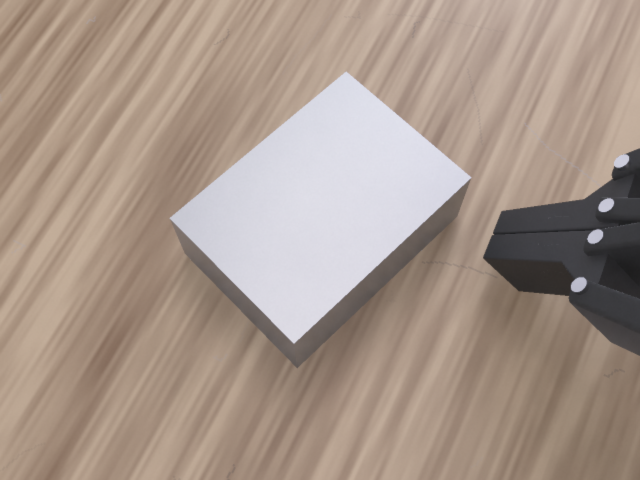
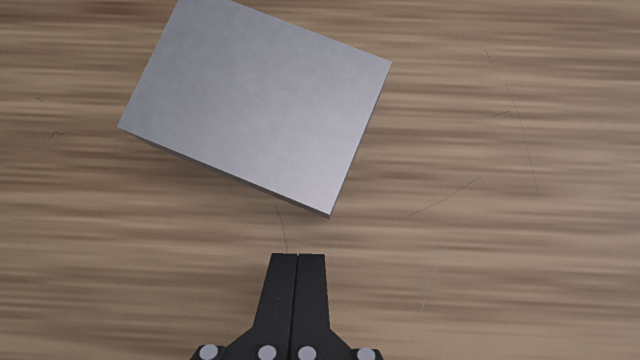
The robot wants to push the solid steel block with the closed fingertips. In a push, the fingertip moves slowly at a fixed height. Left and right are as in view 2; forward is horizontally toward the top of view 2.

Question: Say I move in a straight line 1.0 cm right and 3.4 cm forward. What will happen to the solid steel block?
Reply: It slides, and turns counterclockwise by about 20° (seen from above).

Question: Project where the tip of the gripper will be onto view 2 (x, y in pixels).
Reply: (328, 178)

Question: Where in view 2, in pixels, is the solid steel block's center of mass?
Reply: (261, 107)

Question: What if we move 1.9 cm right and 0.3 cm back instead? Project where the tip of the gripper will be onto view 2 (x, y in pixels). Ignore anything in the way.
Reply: (352, 283)
